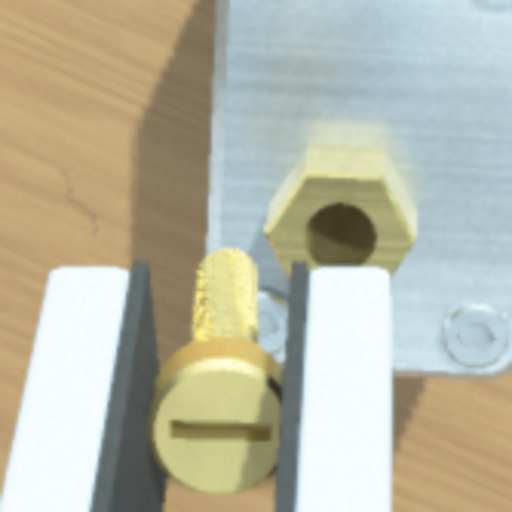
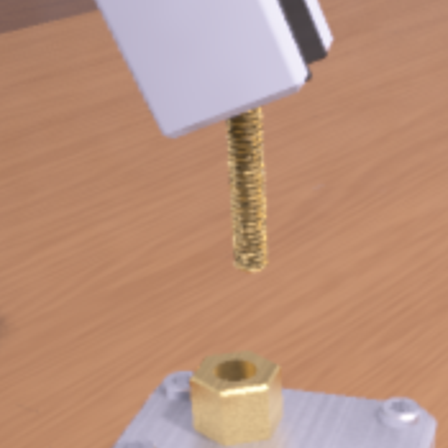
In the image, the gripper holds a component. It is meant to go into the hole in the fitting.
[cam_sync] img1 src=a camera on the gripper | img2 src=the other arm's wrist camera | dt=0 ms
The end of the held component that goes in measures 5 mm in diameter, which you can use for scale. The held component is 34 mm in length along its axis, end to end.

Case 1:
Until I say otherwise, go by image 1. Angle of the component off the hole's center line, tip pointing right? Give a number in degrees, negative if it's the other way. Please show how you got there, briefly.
Tip at (227, 276)
30 mm back along its center line: (221, 411)
If it were straight, that would be at (187, 423)
The difference has a component of 31.8 px right
At about 15.1 px/mm, that's 31.8 / 15.1 = 2.1 mm
Its rear end leans asin(2.1 / 30) = 4° that way, so its tip points left
So: -4

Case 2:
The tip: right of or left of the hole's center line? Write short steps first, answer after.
Tip at (227, 276), hole at (340, 237)
Gap along the axis ≈ 12.8 mm
Pushed straight in, it lands at (240, 228)
Its miss has a component of 100.0 px left
Scale that way ≈ 11.42 px/mm
Offset = 100.0 / 11.42 = 8.8 mm
So: left

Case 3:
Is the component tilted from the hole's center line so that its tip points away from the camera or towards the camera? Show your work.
Tip at (227, 276)
30 mm back along its center line: (221, 411)
If it were straight, that would be at (187, 423)
The difference has a component of 17.4 px towards the camera
At about 14.05 px/mm, that's 17.4 / 14.05 = 1.2 mm
Its rear end leans asin(1.2 / 30) = 2° that way, so its tip points away from the camera
So: away
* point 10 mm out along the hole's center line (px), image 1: (336, 274)
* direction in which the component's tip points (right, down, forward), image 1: [-0.08, -0.20, 0.98]
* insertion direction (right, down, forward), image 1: [0.00, -0.23, 0.97]
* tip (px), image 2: (251, 264)
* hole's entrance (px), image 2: (235, 370)
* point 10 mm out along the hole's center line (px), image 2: (231, 308)
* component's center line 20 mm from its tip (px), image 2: (244, 131)
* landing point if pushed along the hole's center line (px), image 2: (255, 343)
